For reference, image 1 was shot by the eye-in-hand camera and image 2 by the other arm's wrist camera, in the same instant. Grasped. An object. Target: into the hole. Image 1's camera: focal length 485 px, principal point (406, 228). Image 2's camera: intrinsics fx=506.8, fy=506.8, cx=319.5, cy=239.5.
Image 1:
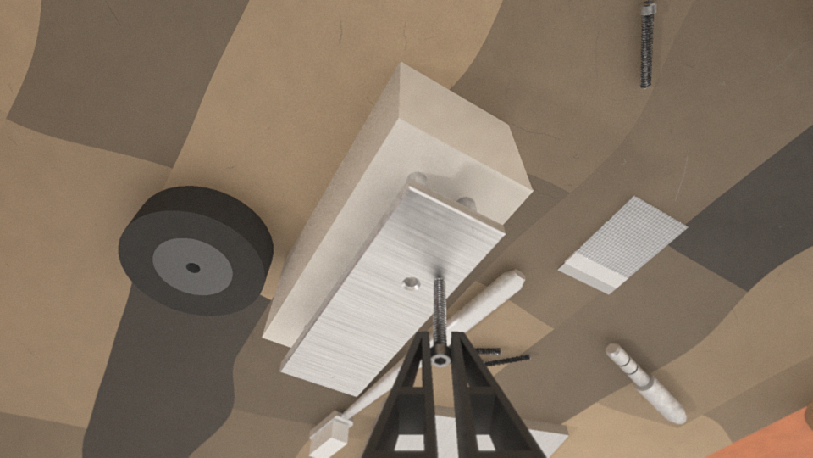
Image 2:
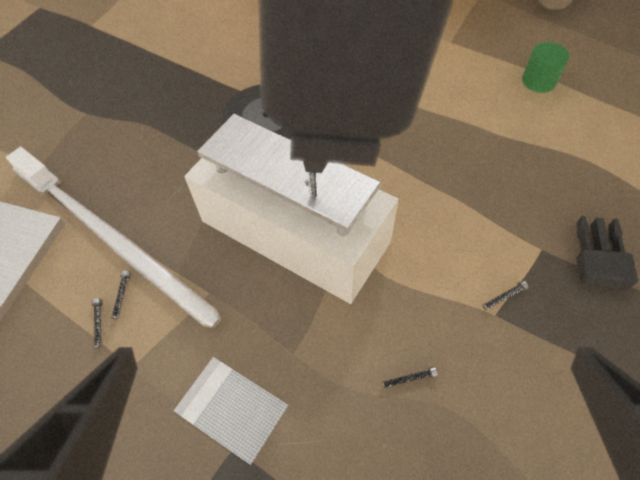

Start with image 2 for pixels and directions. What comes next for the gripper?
Swing the object's tail end 3° towards the camera, pivoting on its tip. Shift the object 1 mm left and 7 mm away from the camera. Then guide it straight in.
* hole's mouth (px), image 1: (411, 284)
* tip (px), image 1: (439, 281)
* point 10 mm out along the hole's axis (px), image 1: (411, 315)
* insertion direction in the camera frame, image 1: [0.00, -0.62, 0.79]
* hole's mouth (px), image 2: (310, 182)
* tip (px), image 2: (313, 195)
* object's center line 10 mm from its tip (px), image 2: (312, 178)
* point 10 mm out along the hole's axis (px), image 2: (309, 166)
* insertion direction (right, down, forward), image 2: [0.02, 0.52, 0.86]
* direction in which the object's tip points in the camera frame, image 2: [0.02, 0.55, 0.83]
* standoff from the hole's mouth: 1 mm
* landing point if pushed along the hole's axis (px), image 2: (313, 196)
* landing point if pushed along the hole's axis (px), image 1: (439, 279)

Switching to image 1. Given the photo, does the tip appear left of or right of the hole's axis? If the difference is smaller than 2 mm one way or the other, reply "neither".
right
